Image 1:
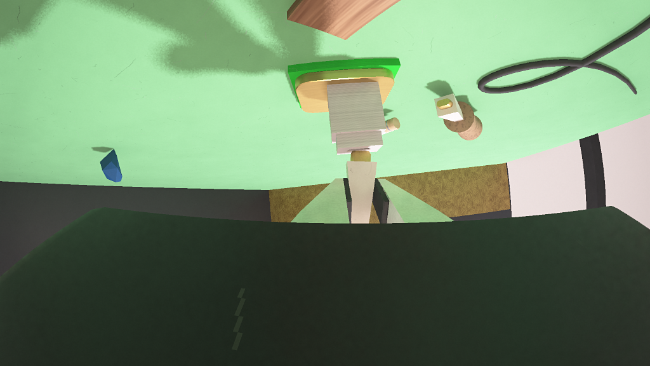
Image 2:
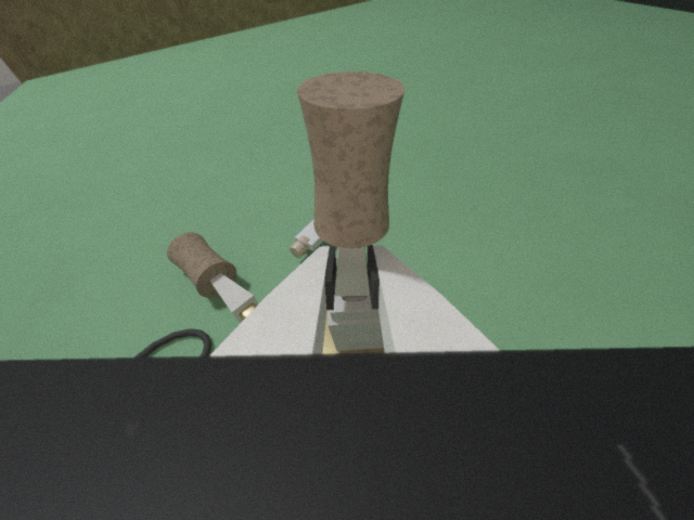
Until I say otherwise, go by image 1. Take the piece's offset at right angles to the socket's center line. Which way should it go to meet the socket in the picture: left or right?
Left

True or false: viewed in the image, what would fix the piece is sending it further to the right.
False

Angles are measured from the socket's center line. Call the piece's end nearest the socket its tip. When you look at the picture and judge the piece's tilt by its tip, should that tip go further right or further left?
The tip should go further left.

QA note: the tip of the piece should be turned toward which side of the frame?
Left

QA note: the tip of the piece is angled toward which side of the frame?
Right

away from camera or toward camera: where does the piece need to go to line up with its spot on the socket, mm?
toward camera, 1.3 mm
